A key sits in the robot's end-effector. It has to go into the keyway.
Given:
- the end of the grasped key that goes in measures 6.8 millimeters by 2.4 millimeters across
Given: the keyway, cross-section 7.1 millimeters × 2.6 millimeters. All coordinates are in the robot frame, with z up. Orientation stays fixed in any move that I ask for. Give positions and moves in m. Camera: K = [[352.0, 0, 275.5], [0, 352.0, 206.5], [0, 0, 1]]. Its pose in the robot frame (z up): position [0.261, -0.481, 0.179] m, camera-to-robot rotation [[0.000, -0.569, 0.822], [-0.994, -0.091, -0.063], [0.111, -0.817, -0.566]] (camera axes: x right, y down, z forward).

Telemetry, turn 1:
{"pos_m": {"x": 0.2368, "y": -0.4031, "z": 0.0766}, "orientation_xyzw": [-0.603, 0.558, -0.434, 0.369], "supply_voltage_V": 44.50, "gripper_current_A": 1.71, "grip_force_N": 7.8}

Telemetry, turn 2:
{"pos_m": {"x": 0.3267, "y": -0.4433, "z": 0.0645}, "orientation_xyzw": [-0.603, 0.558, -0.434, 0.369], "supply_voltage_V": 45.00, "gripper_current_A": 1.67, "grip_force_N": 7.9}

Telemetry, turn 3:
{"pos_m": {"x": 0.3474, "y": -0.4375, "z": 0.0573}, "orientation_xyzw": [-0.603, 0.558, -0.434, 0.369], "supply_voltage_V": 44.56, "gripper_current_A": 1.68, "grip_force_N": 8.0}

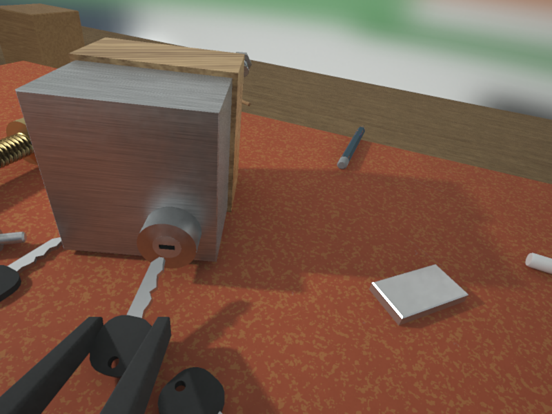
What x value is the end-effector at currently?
0.3474
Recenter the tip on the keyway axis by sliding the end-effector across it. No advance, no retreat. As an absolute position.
{"x": 0.3474, "y": -0.4375, "z": 0.0572}
